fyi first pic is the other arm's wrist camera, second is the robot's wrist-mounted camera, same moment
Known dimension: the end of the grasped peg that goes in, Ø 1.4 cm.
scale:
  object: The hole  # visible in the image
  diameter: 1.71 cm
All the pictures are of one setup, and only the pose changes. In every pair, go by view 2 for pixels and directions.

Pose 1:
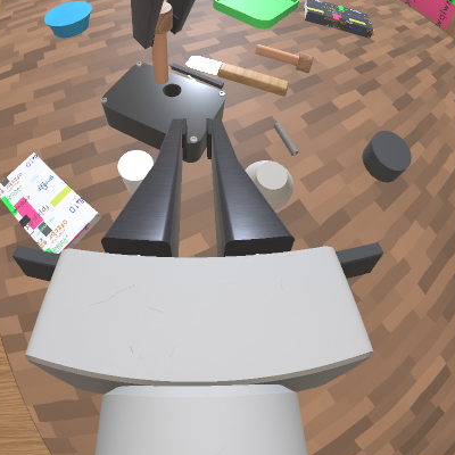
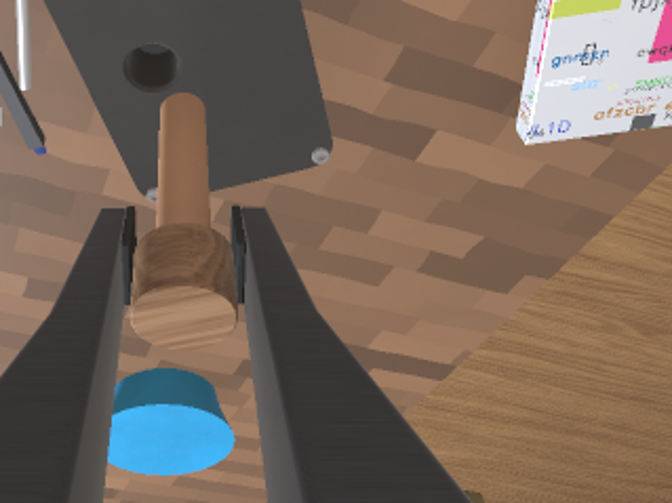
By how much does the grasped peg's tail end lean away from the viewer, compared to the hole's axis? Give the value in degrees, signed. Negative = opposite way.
0.0
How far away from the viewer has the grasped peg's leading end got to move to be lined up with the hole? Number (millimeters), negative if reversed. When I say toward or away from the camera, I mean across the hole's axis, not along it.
-3
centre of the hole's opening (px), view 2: (152, 68)

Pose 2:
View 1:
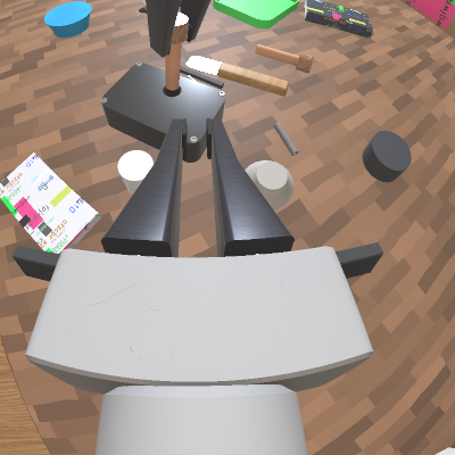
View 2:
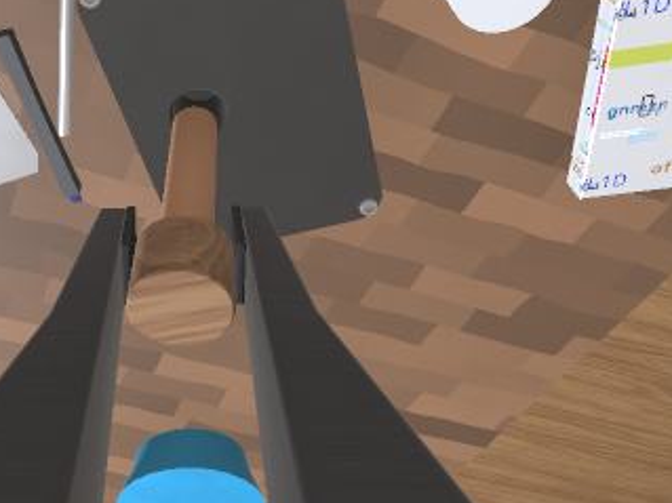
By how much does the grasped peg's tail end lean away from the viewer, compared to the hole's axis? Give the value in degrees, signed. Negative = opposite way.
-2.0
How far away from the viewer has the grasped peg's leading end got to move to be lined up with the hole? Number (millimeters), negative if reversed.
-1
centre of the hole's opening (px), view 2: (199, 114)
